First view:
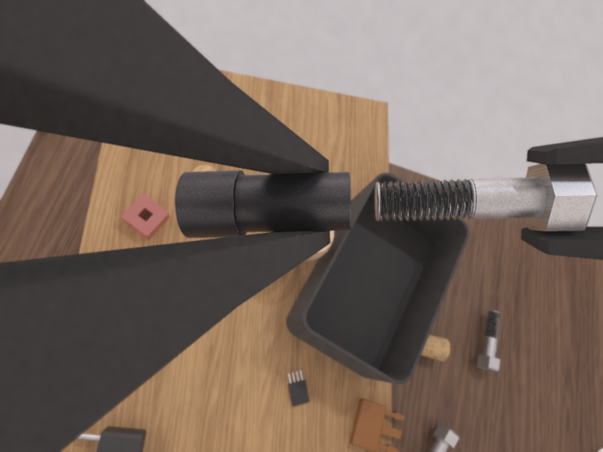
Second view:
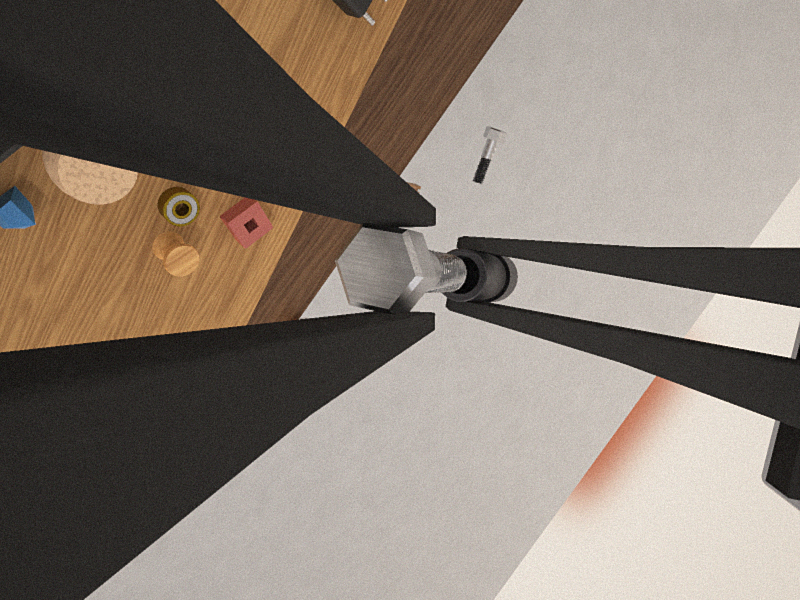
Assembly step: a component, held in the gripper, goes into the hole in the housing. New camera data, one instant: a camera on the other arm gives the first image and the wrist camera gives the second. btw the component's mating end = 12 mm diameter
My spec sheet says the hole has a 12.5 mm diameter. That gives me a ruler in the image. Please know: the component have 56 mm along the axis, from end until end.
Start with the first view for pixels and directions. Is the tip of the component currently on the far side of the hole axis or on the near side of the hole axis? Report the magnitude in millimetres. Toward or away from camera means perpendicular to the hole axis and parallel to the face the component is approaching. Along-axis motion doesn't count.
Far side, 1.7 mm
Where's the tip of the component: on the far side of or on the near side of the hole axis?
Far side
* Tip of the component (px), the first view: (376, 201)
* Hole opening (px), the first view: (350, 201)
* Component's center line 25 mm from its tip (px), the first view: (463, 199)
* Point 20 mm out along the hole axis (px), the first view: (420, 199)
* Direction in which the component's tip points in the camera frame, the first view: [-0.99, 0.02, 0.11]
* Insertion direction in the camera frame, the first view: [-0.99, 0.02, 0.11]
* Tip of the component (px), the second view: (448, 272)
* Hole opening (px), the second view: (460, 274)
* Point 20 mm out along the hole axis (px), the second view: (442, 273)
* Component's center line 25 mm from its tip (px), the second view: (422, 271)
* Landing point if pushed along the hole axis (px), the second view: (455, 273)
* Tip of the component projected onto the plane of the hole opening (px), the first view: (350, 202)
